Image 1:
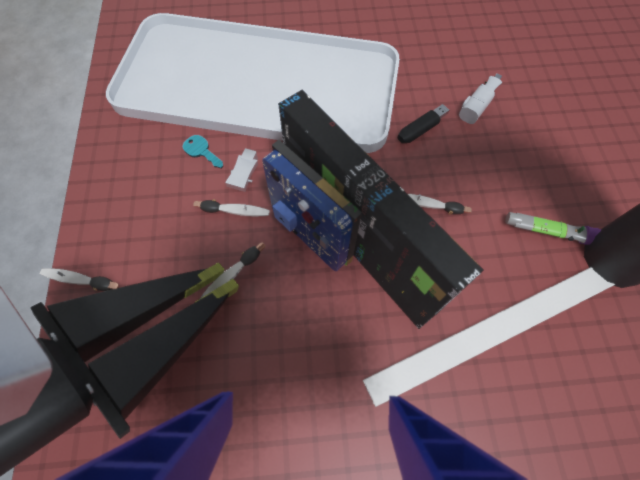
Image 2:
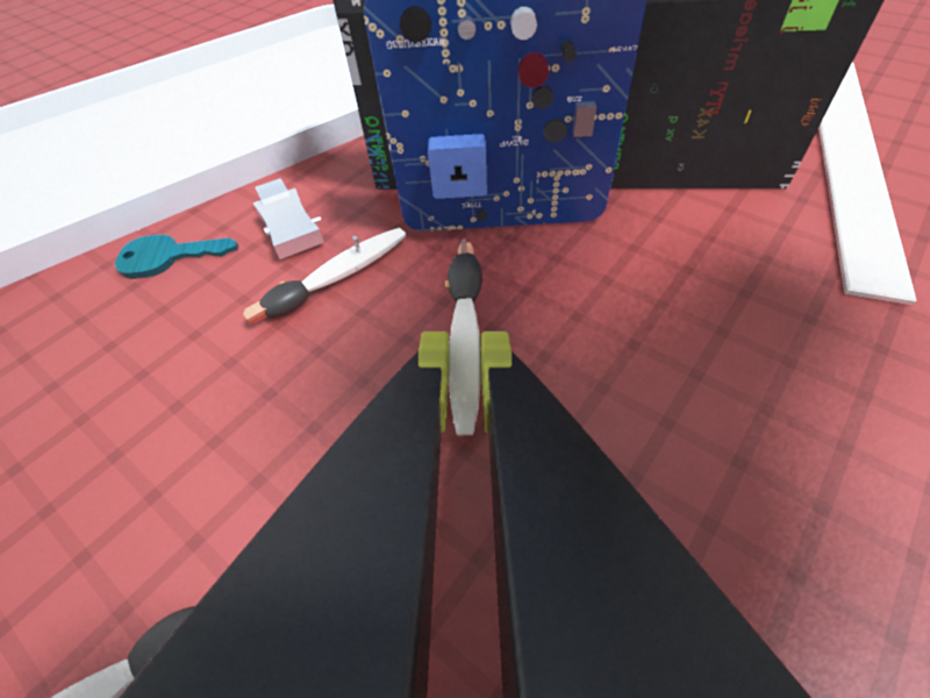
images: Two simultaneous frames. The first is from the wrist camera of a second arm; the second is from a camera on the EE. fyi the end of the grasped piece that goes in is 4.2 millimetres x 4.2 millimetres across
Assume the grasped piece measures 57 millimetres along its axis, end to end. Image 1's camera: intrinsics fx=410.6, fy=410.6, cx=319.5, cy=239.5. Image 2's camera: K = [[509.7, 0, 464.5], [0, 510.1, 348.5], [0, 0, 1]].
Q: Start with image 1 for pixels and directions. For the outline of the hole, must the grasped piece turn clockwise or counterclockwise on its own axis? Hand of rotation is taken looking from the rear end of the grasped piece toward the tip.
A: Clockwise
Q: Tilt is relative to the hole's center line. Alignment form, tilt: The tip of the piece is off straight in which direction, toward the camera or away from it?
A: The tip is off straight by 11° toward the camera.
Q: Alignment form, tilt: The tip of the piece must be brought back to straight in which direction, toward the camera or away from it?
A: The tip must be brought back 11° away from the camera.
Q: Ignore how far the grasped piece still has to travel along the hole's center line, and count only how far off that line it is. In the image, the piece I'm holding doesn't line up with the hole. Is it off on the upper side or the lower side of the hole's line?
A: lower
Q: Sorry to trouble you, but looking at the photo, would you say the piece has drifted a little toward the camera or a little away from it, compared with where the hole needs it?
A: away
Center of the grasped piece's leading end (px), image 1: x=263, y=243
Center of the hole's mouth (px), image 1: x=281, y=219
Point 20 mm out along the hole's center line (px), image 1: x=259, y=237
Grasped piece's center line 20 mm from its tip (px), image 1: x=242, y=263
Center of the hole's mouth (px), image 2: x=458, y=173
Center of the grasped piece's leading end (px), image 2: x=464, y=242
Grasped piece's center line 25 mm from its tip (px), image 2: x=464, y=317
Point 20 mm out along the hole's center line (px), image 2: x=459, y=216
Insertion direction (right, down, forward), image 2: [-0.02, -0.79, 0.61]
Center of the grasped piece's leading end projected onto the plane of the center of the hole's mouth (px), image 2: x=463, y=202
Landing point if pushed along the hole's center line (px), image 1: x=283, y=226
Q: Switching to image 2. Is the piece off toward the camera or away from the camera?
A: away from the camera
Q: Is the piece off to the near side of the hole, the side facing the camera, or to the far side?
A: far
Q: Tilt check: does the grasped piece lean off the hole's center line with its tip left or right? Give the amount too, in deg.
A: Right, 1°
